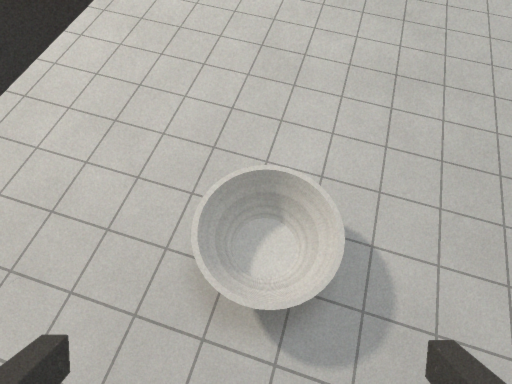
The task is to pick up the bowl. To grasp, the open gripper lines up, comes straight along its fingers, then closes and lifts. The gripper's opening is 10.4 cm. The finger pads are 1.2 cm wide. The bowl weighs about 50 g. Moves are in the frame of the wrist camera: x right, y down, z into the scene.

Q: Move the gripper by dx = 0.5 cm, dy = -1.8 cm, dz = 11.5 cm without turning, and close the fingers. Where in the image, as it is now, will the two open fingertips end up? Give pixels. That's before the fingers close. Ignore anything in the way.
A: (181, 235) and (338, 238)

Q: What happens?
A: It's held firmly, and lifts cleanly.
